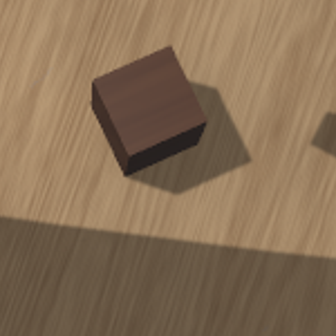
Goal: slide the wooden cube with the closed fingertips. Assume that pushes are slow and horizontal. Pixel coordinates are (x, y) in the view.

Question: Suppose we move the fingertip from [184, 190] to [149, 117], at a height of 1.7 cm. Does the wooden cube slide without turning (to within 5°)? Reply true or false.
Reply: true
